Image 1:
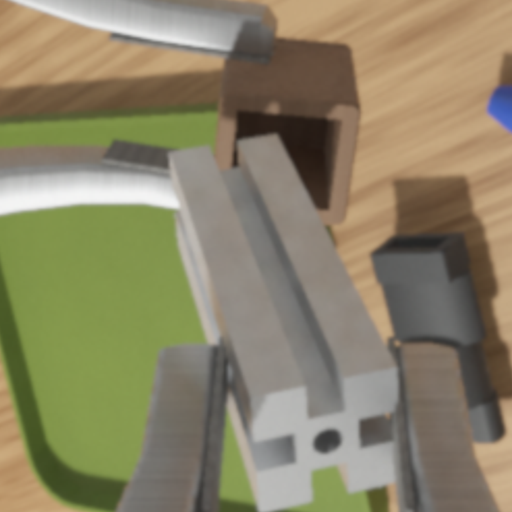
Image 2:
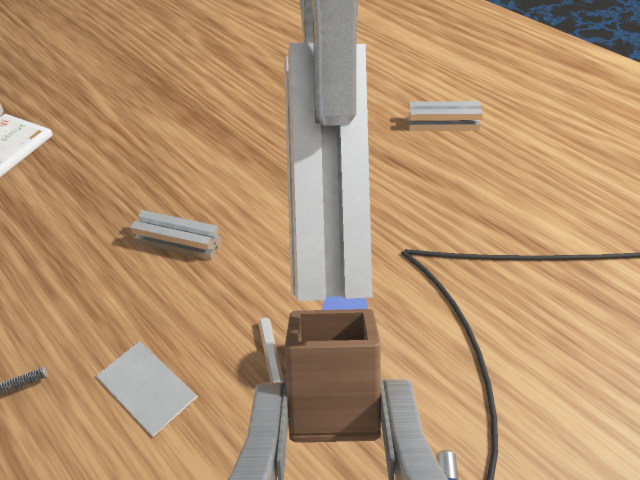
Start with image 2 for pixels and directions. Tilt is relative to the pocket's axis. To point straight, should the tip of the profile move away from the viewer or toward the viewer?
away

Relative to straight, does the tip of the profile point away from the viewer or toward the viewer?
toward

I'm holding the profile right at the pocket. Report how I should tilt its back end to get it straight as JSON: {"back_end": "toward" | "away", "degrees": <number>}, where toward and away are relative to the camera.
{"back_end": "toward", "degrees": 14}

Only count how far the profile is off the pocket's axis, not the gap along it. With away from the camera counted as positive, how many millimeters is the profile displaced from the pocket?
-8.1 mm
